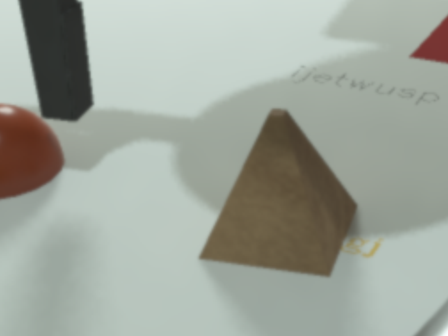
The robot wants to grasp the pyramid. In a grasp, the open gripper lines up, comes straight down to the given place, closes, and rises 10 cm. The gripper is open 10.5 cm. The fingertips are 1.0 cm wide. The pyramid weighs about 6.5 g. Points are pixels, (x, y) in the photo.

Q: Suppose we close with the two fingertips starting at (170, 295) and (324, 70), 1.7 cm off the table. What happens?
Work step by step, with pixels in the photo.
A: Way in: clear.
The fingers overlap it by 1.4 cm from their tips.
Width at the pads: 1.5 cm
Once gripped, the pads press on it about 25° from head-on.
Weight: about 6.5 g
Center of mass: (279, 199), 0.4 cm horizontally from the middle of where it's gripped
The pads can hold that.
Answer: It's held firmly, and lifts cleanly.
